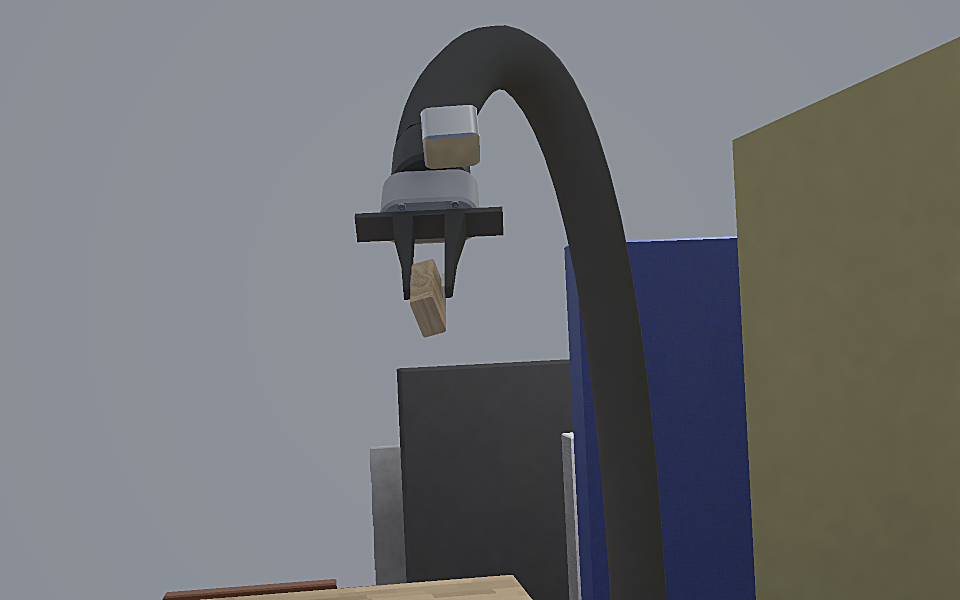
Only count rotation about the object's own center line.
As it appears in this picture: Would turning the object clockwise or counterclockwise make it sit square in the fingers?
Clockwise
